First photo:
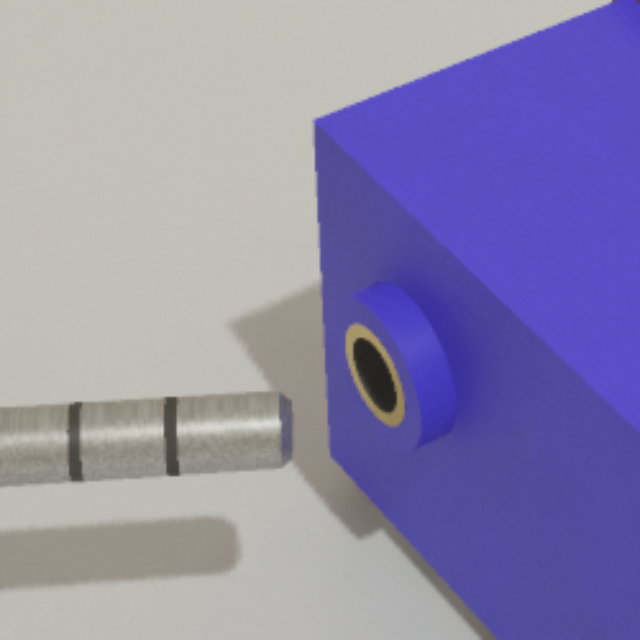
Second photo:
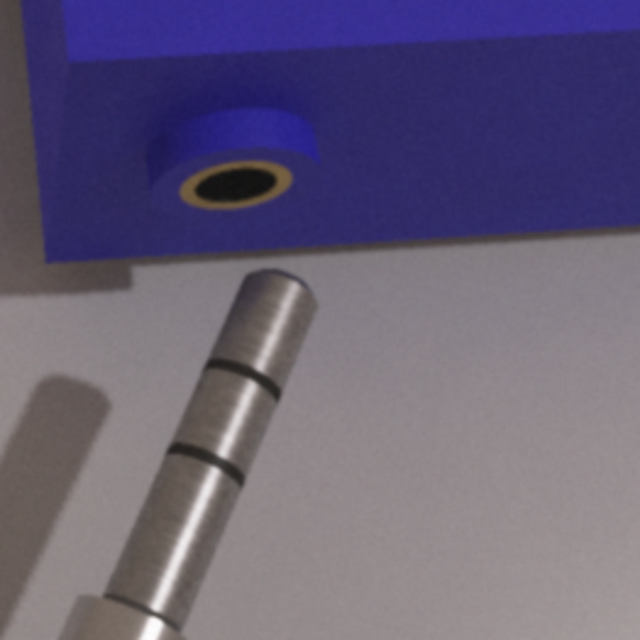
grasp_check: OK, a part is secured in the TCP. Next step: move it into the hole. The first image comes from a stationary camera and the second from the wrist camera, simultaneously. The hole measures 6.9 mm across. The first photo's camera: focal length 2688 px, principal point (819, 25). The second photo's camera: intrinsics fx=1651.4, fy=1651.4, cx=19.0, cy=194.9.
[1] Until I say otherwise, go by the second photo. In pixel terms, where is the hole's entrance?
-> (235, 185)
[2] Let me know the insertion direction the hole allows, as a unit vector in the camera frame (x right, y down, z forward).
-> [-0.08, -0.91, 0.42]
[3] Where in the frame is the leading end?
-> (284, 283)
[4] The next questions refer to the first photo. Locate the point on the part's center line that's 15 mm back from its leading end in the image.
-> (103, 440)
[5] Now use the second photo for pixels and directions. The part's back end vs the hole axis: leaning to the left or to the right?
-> left
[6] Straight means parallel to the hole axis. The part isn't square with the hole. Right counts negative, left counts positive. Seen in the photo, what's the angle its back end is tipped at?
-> 29°
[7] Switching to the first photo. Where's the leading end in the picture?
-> (292, 428)
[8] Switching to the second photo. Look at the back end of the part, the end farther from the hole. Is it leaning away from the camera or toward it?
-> Toward it
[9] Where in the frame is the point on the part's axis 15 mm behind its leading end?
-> (214, 446)
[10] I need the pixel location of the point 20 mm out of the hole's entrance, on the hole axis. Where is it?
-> (270, 416)
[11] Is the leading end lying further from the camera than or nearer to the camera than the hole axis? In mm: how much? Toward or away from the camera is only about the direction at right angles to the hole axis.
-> nearer, 0.4 mm
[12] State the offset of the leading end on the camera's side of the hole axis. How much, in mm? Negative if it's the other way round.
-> 0.4
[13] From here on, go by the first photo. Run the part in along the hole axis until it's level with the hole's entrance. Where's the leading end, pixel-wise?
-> (391, 383)
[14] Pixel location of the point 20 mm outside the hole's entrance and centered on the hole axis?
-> (160, 473)
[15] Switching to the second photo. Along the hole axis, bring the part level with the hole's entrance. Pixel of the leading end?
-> (268, 178)
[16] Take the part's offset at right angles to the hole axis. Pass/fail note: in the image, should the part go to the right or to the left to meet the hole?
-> To the left
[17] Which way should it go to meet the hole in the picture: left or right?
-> Left
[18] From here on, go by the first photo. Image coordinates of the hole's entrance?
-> (375, 375)
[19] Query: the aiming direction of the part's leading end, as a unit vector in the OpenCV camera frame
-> [0.98, -0.04, 0.18]
